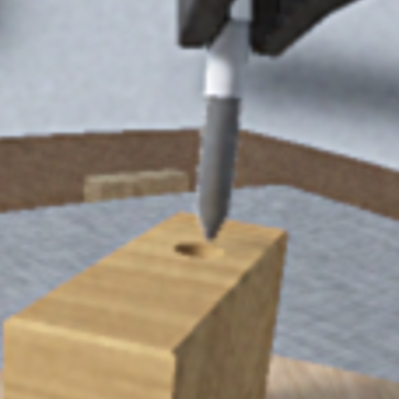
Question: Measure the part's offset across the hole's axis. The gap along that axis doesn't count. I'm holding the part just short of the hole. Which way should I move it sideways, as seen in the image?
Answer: Left.
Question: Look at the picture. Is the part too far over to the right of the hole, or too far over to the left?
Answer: right
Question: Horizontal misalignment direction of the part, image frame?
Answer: right
